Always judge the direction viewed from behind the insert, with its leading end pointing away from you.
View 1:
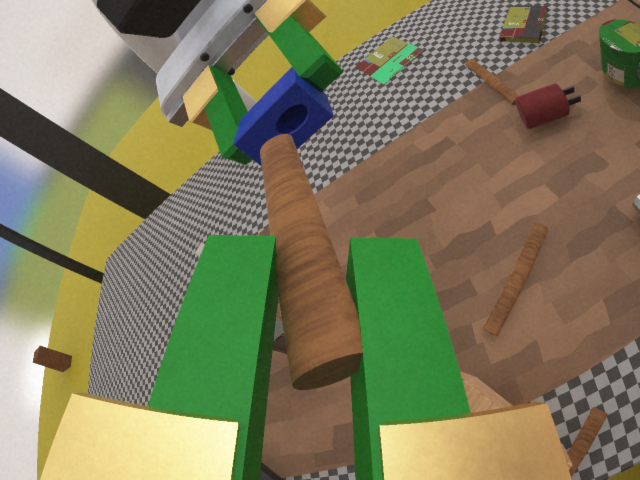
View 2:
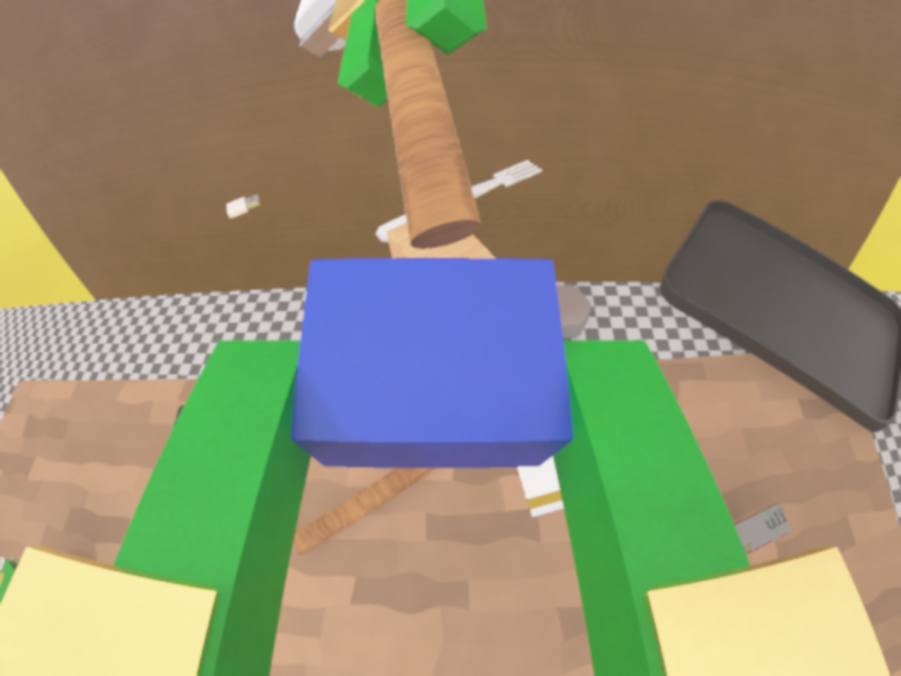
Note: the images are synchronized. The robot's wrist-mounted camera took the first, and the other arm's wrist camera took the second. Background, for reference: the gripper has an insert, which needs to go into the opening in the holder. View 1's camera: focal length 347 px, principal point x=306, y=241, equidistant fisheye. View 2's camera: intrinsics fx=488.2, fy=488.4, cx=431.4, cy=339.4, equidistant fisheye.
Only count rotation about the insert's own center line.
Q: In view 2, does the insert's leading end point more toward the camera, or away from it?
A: toward
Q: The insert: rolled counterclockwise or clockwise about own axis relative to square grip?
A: counterclockwise
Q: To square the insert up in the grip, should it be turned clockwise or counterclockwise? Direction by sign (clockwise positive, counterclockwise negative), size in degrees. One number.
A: 28
